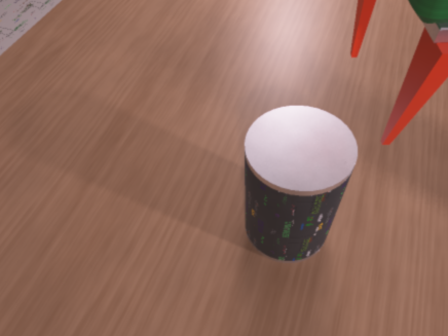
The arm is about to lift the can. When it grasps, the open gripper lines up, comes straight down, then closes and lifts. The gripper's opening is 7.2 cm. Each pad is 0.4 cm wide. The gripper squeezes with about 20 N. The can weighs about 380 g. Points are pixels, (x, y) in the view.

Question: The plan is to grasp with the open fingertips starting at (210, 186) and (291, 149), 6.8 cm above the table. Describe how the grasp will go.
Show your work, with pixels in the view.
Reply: Way in: a finger hits the can at (295, 111).
Answer: A finger hits the can on the way in.
